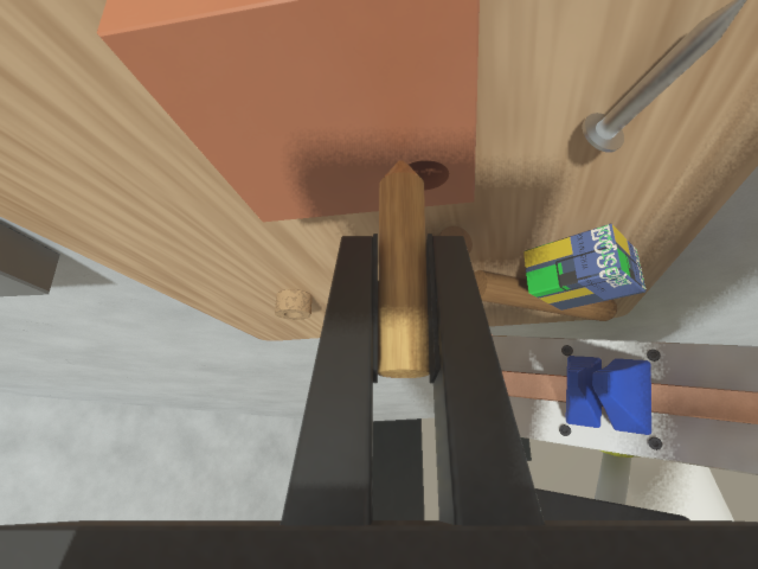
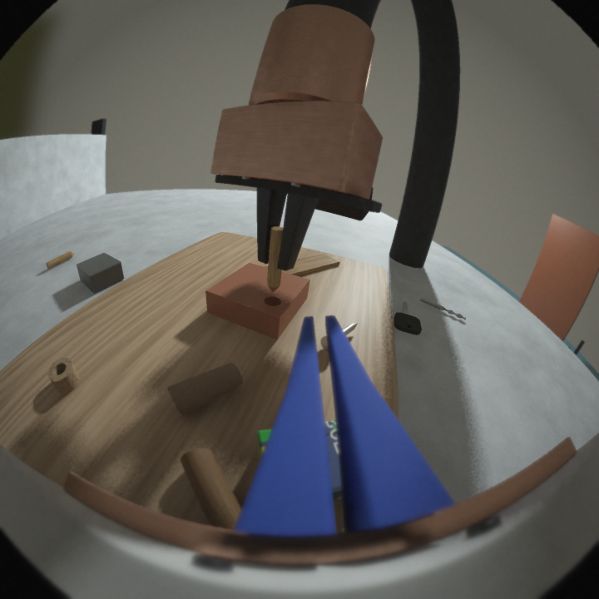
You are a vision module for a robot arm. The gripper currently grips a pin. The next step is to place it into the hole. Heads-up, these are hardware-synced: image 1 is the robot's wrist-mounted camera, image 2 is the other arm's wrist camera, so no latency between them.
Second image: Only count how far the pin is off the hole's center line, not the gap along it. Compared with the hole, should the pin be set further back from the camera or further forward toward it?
Further forward
